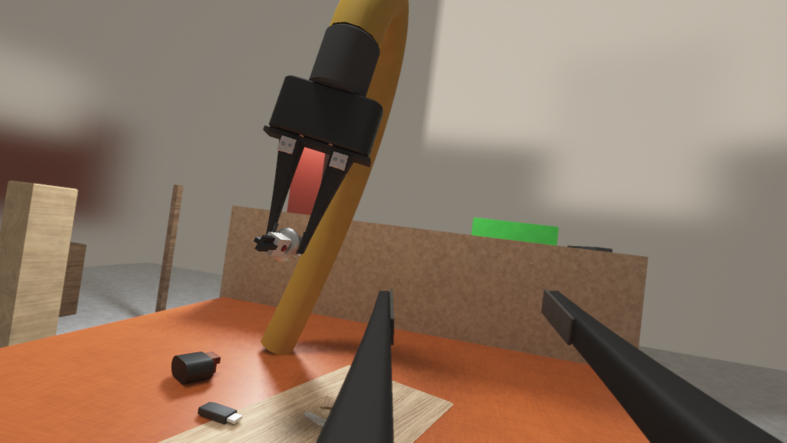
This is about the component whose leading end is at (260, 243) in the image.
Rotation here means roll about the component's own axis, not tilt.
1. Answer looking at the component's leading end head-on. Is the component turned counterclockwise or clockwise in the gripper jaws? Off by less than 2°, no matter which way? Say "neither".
clockwise
